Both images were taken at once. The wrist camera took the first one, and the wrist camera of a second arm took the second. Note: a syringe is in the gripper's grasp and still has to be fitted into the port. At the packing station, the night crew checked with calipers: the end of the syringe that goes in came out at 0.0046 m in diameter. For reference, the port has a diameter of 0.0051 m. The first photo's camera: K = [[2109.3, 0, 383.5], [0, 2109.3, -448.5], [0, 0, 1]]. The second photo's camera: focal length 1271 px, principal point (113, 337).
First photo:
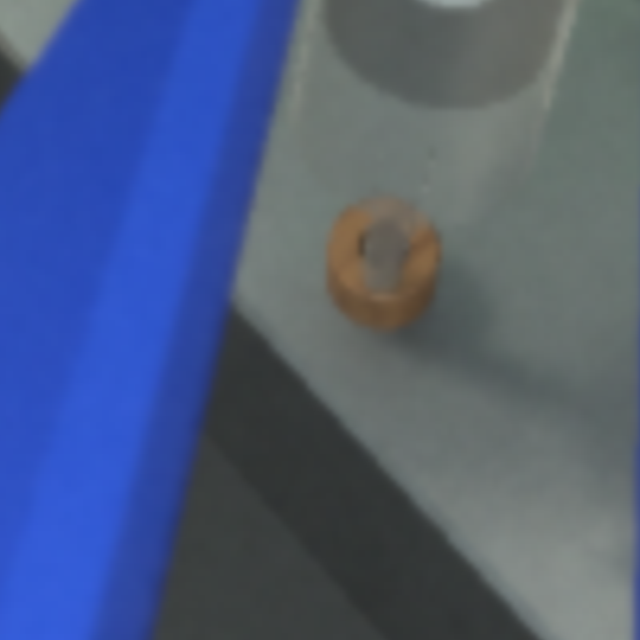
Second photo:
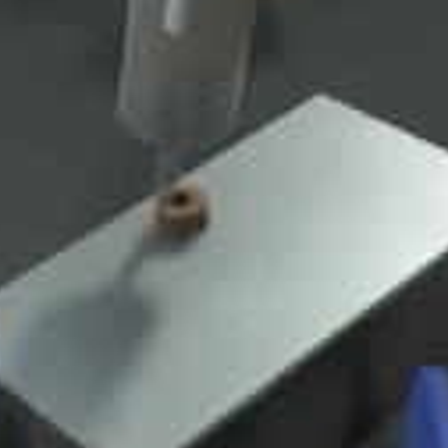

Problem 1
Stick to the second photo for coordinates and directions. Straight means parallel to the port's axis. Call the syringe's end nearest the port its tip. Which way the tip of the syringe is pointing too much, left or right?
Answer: It points too much to the left.

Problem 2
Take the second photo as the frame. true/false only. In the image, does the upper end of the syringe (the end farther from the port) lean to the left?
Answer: false

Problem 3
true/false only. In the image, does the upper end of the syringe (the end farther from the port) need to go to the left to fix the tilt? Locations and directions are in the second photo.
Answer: true

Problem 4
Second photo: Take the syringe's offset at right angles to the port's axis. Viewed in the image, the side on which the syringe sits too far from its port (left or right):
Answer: Left

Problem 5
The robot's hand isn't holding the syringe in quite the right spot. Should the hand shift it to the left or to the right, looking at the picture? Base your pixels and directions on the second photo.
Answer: It should shift it to the right.

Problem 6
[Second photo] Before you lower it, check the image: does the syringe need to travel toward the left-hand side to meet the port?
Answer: No

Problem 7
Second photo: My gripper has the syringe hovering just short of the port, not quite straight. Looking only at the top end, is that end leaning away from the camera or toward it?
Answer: Toward the camera.

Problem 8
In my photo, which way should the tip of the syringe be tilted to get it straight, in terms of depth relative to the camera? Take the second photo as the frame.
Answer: Toward the camera

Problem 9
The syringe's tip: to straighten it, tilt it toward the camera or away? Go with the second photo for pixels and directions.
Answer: Toward, by 5°.
